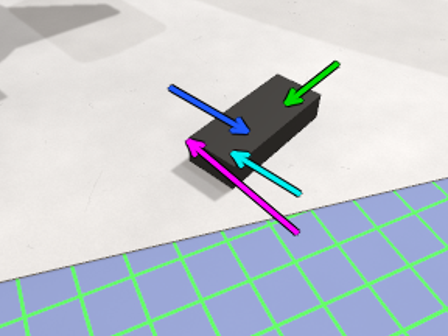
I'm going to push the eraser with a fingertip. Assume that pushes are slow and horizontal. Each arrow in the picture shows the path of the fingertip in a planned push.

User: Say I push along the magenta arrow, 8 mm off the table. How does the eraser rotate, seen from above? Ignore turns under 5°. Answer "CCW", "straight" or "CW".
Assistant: CW
